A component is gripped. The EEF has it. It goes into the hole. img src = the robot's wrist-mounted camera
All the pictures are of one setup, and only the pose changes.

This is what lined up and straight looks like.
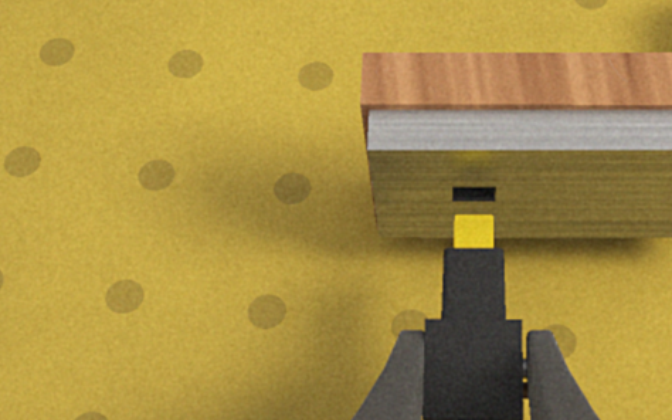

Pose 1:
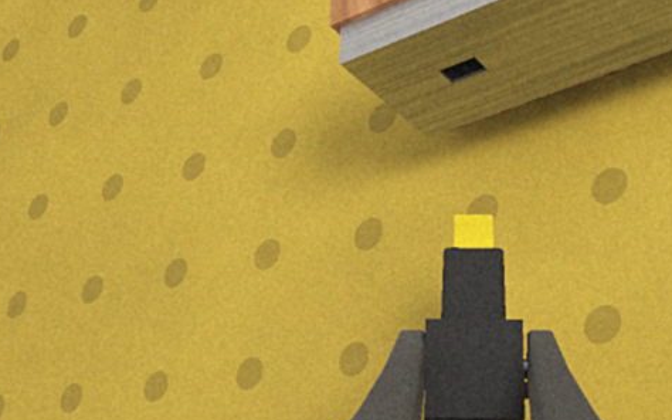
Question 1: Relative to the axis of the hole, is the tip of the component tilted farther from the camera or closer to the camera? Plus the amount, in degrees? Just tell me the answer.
2° farther

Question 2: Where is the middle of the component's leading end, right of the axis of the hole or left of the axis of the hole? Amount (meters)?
0.0009 m right

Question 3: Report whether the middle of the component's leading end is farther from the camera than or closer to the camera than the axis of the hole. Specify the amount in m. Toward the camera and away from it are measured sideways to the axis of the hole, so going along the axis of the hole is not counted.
0.0016 m farther

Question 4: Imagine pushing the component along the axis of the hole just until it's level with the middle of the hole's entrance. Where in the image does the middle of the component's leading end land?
(470, 77)

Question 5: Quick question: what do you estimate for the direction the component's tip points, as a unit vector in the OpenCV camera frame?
[0.00, -0.91, 0.42]

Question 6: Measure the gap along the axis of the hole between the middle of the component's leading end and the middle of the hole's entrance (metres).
0.0215

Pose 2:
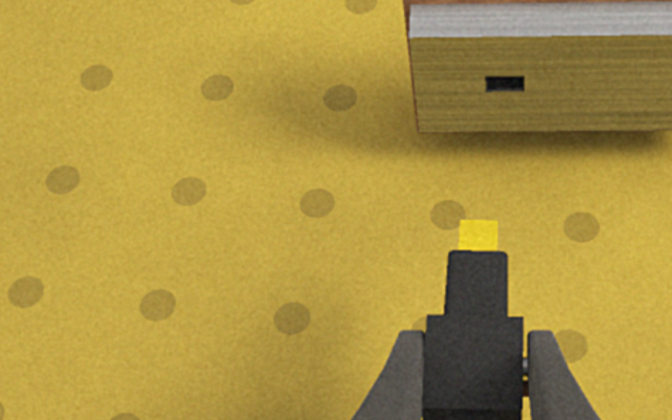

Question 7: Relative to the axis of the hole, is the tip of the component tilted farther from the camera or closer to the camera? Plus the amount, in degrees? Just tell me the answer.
3° farther

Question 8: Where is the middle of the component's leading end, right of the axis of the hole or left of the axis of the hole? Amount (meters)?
0.0033 m left

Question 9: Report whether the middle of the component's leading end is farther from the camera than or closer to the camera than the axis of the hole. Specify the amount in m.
0.0058 m closer

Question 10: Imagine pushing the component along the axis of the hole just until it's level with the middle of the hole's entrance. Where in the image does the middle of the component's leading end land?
(481, 56)

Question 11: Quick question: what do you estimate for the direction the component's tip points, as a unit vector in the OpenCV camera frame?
[0.03, -0.86, 0.50]

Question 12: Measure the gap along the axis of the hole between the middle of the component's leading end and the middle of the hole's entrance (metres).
0.0274

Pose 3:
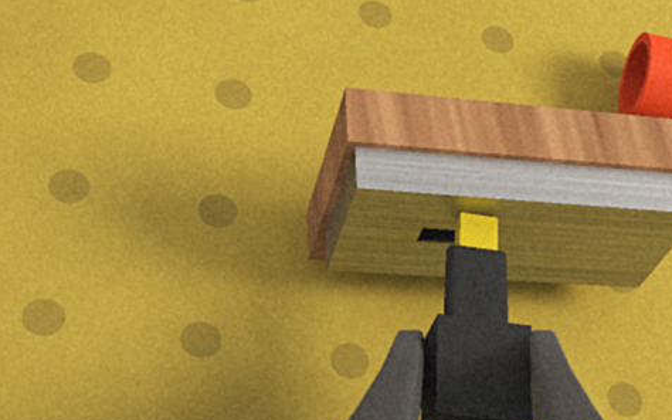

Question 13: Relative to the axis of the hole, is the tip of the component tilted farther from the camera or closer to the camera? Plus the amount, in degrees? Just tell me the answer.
1° farther

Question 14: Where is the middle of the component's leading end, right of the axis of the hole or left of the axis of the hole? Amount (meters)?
0.0047 m right

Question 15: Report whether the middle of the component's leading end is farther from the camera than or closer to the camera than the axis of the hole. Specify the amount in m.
0.0037 m closer

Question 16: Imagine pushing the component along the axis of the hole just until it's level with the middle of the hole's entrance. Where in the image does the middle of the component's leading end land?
(475, 217)

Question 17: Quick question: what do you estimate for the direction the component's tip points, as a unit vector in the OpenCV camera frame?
[0.01, -0.91, 0.42]

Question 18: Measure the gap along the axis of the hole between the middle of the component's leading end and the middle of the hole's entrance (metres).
0.0004

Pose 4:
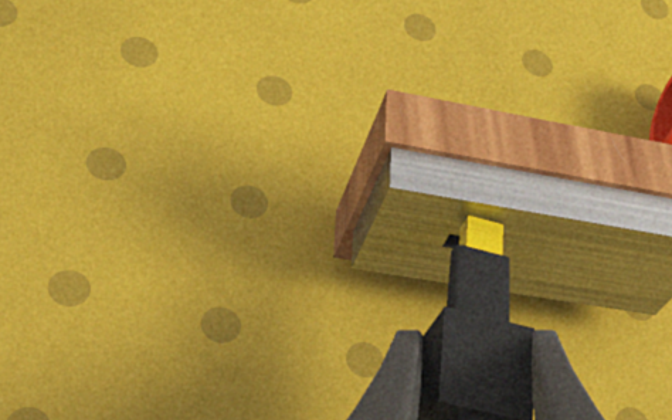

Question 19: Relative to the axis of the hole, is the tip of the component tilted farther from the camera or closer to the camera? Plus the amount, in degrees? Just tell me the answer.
4° farther

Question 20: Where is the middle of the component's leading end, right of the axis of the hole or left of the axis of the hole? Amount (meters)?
0.0020 m right

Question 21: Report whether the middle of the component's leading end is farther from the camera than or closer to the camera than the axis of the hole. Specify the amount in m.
0.0051 m closer

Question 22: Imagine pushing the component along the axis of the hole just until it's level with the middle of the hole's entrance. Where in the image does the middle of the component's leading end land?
(481, 222)

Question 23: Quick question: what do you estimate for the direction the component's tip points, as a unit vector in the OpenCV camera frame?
[0.04, -0.87, 0.49]

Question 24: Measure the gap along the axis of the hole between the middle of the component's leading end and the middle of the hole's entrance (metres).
0.0004

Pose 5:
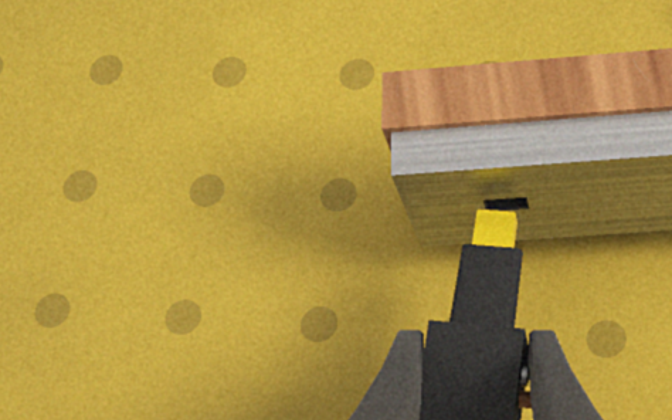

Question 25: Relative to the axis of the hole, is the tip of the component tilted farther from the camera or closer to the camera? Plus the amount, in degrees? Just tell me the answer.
2° closer

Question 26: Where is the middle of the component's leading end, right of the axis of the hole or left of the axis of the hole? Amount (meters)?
0.0011 m left

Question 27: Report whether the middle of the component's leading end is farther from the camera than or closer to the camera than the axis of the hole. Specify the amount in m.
0.0014 m closer

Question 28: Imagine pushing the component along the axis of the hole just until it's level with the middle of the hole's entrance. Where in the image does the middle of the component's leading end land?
(497, 199)

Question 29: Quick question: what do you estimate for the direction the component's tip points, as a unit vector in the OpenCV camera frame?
[0.14, -0.94, 0.30]

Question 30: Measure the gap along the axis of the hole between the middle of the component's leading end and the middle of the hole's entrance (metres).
0.0022

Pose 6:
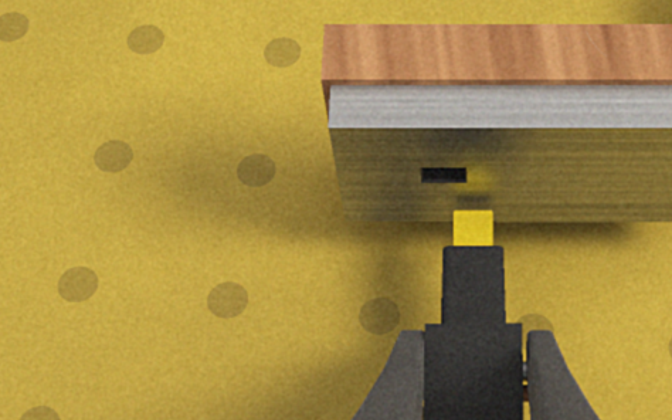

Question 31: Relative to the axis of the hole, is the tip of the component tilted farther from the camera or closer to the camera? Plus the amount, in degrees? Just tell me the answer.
5° closer

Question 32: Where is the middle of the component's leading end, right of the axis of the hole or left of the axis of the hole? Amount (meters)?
0.0036 m right

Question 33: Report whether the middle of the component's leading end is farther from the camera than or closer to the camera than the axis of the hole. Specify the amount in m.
0.0072 m farther

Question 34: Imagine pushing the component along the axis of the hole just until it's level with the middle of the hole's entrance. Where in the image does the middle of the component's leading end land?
(473, 206)

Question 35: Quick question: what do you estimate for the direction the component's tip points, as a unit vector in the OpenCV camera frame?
[0.00, -0.94, 0.33]

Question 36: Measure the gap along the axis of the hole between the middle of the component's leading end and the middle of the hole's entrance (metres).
0.0012

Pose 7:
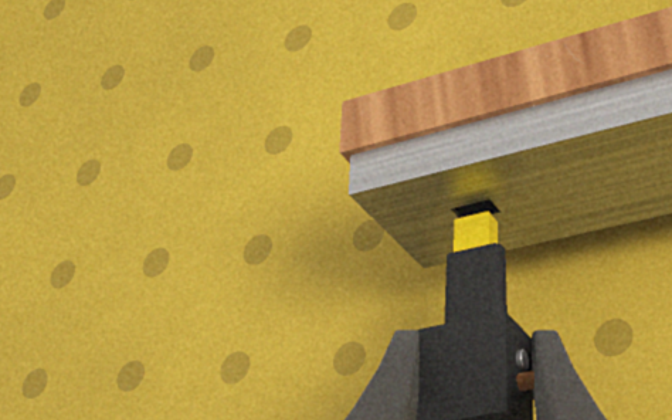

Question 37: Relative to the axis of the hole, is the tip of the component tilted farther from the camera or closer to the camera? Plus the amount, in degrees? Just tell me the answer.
0°

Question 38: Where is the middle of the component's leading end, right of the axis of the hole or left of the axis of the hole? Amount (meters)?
0.0000 m

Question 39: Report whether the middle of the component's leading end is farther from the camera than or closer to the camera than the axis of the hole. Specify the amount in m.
0.0001 m closer

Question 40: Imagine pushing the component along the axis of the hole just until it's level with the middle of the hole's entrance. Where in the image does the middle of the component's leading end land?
(475, 210)

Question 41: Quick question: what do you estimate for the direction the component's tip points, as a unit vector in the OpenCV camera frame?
[0.01, -0.91, 0.42]

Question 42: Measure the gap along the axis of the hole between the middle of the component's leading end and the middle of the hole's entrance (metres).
0.0015
